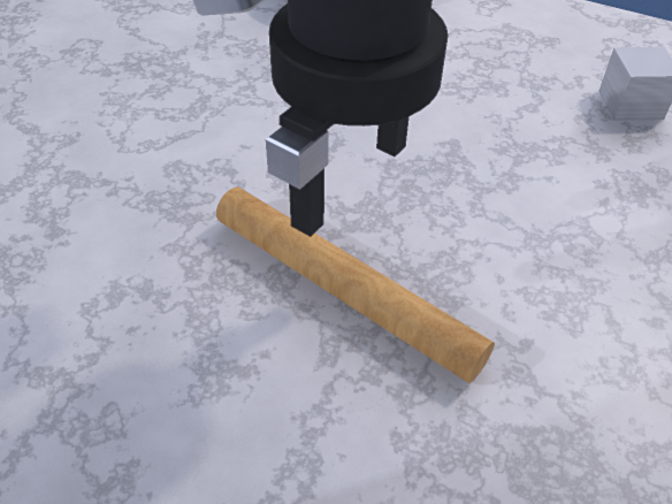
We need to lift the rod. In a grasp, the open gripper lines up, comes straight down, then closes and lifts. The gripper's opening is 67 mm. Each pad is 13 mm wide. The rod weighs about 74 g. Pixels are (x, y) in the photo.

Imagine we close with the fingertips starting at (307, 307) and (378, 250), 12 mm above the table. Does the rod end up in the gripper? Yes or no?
Yes
